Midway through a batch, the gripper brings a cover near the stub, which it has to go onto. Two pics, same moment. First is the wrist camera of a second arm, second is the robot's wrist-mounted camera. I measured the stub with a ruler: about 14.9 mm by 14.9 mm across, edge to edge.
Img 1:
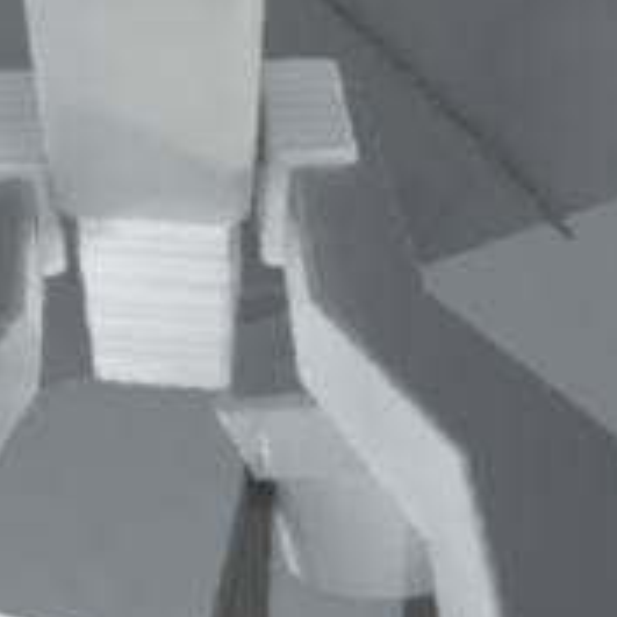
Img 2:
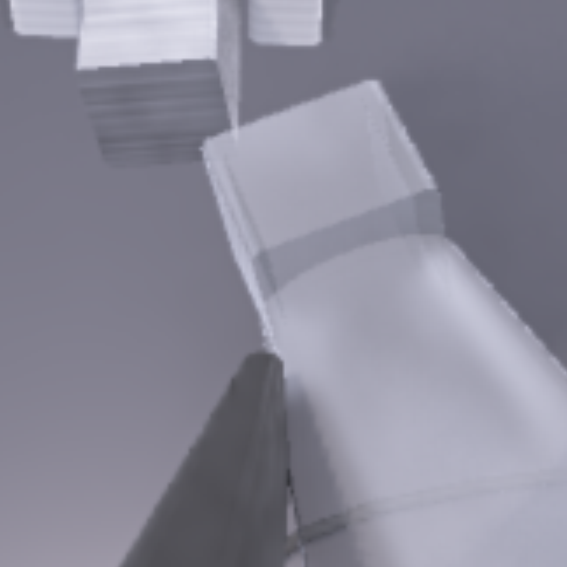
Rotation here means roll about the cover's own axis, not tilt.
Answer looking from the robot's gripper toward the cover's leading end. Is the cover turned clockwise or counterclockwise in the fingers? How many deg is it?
counterclockwise, 6.4°
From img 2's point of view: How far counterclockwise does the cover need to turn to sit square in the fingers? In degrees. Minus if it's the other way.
-6.4
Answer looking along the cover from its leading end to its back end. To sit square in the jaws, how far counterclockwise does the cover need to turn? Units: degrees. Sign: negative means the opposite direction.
6.4
